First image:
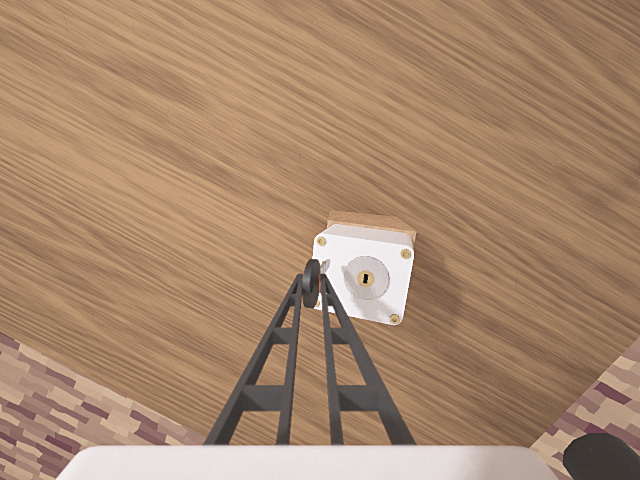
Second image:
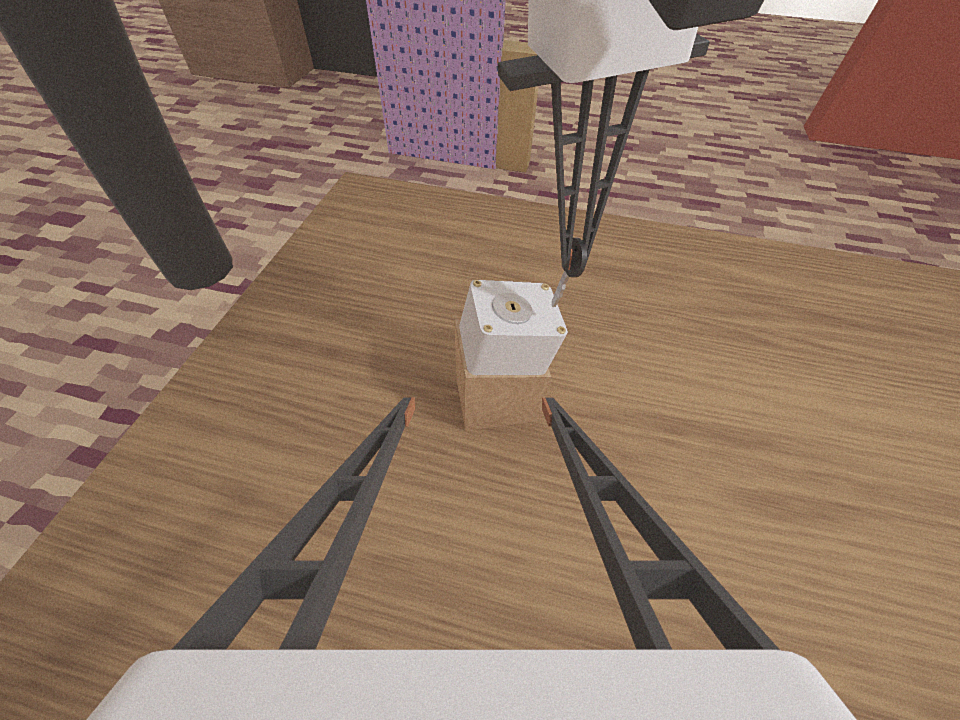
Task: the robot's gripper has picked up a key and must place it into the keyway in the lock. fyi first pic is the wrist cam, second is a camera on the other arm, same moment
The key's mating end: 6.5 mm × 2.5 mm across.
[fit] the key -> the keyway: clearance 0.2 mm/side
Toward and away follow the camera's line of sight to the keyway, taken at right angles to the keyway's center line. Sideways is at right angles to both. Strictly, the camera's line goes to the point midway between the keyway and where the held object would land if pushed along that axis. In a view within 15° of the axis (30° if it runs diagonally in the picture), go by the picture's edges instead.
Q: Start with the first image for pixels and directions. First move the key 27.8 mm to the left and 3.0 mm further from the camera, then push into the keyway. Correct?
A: Not yet. That move goes the wrong way. Swing the key's back end 2.1 degrees to the left, pivoting on its tip. Roll it 4.9 degrees clockwise, as seen from its back end. Move the key 27.8 mm to the right and 3.0 mm further from the camera. Then guide it straight in.
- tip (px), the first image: (328, 260)
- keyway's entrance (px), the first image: (365, 278)
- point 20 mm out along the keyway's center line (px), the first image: (362, 288)
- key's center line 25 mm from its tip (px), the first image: (320, 271)
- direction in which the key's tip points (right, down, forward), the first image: [0.24, -0.23, 0.94]
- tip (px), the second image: (553, 306)
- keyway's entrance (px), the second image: (513, 306)
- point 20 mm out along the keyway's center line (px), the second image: (520, 287)
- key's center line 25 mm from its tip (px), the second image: (564, 280)
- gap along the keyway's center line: 15.0 mm
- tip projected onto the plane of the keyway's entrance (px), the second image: (546, 320)
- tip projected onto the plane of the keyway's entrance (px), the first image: (333, 255)
